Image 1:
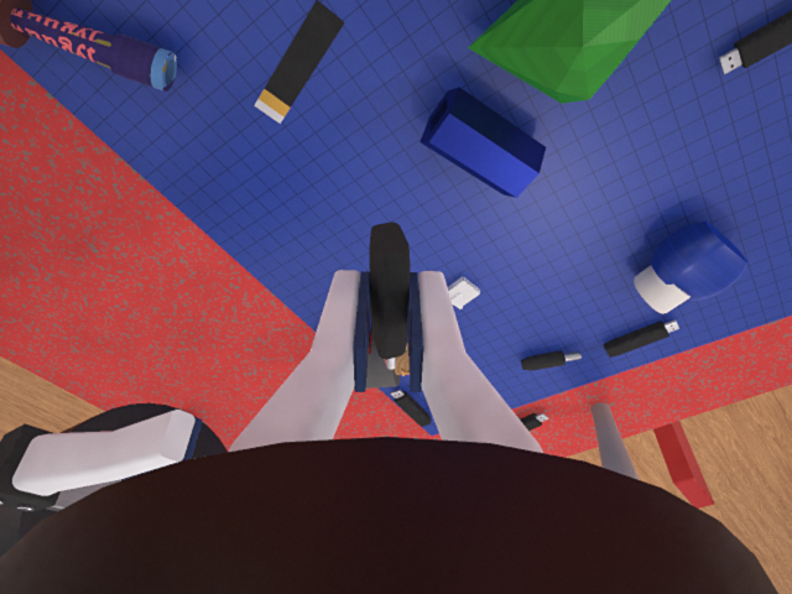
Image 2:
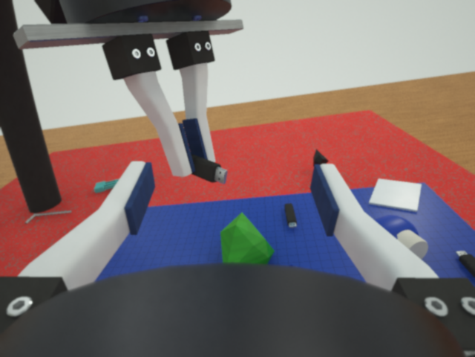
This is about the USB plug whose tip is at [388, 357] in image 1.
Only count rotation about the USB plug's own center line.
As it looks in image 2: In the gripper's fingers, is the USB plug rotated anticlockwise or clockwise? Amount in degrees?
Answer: Clockwise, 17°
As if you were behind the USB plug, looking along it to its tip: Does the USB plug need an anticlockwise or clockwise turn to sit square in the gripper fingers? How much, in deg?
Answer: Clockwise, 17°
